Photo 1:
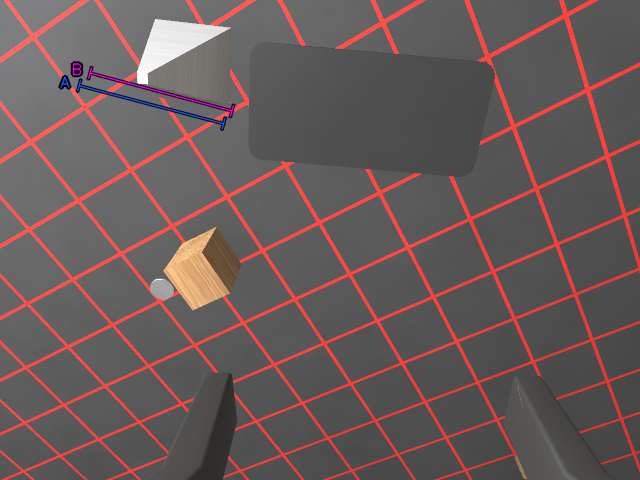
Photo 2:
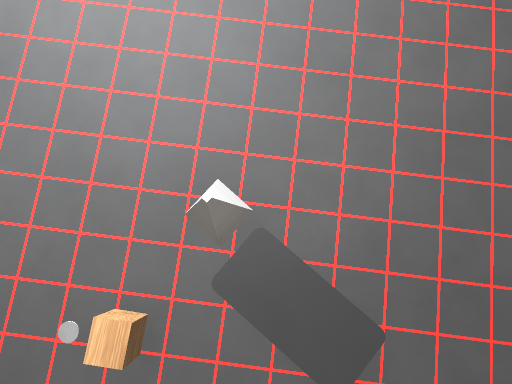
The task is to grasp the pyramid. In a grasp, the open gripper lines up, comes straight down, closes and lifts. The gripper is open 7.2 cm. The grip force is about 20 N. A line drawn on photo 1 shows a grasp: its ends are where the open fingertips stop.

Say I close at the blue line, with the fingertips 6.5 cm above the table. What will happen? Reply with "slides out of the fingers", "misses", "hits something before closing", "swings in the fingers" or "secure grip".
slides out of the fingers
